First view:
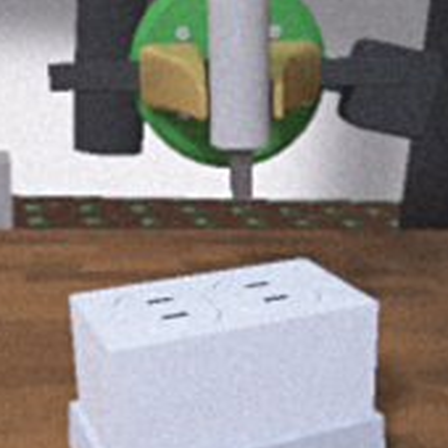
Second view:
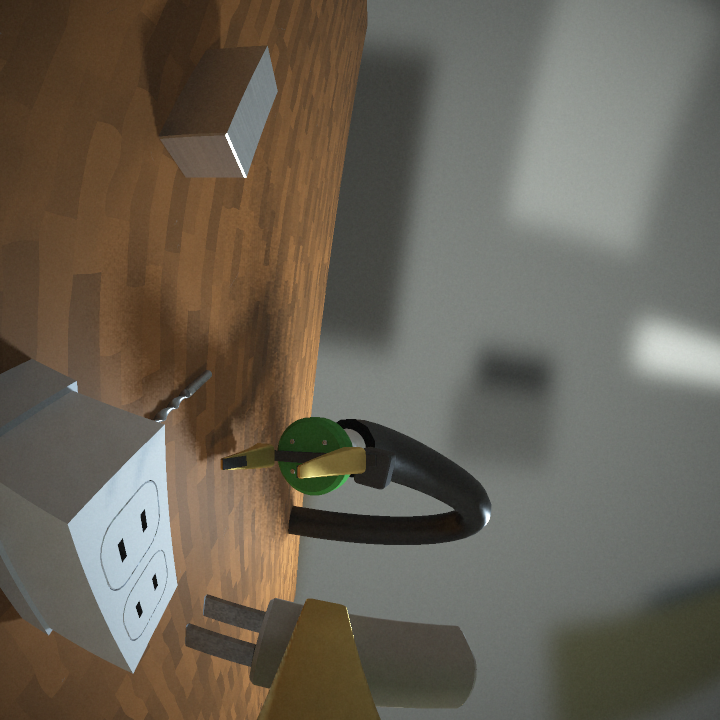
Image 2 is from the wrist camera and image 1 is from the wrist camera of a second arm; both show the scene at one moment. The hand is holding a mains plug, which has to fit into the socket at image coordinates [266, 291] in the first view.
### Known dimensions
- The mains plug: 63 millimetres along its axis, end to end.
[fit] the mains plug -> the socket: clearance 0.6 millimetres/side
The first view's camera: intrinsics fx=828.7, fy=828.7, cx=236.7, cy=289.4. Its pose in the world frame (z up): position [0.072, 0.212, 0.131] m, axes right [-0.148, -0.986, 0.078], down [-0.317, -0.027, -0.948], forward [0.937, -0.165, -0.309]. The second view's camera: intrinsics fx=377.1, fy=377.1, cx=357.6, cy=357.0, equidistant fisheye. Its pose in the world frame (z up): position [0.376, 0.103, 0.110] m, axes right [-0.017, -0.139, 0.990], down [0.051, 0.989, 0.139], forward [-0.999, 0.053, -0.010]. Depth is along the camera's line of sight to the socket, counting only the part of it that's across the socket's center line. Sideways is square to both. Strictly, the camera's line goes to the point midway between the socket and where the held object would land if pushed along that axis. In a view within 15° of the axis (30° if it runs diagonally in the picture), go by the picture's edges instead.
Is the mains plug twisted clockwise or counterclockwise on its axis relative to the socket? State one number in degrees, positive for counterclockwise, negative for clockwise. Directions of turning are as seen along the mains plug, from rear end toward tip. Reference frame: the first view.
-21
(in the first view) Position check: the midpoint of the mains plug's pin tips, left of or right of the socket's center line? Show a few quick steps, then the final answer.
Tip at [241, 195], socket at [266, 291]
Gap along the axis ≈ 25.2 mm
Pushed straight in, it lands at [242, 274]
Its miss has a component of 24.2 px left
Scale that way ≈ 3.31 px/mm
Offset = 24.2 / 3.31 = 7.3 mm
Answer: left
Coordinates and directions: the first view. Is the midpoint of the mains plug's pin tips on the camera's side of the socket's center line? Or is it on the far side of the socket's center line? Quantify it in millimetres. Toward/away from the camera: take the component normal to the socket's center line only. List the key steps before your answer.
The first view: tip at [241, 195], socket at [266, 291]
The second view: tip at [195, 618], socket at [133, 535]
Let g be the gap along the axis, d the offset away from the first view's camera, and s the offset to the right in the first view
s ≈ -7.3 mm
In the first view it looks 28.9 mm out along the axis: 0.94 g + 0.35 d + 0.01 s = 28.9
In the second view it looks 19.1 mm out along the axis: 0.91 g - 0.35 d - 0.2 s = 19.1
Solving: g = 25.2 mm, d = 15.1 mm
Answer: far side, 15.1 mm
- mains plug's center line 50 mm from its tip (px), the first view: [238, 20]
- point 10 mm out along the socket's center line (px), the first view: [266, 258]
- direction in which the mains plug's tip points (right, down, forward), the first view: [0.02, 0.94, 0.35]
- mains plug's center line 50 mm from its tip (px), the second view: [408, 663]
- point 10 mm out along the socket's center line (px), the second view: [165, 548]
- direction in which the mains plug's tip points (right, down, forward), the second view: [-0.97, -0.23, -0.02]
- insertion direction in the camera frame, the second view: [-0.97, -0.23, -0.02]
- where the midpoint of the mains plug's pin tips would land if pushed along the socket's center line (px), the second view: [103, 579]
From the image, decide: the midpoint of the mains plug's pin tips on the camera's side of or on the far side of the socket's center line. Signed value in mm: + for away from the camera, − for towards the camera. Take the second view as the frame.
-8.6
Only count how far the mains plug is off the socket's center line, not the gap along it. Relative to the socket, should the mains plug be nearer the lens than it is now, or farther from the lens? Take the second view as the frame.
Farther
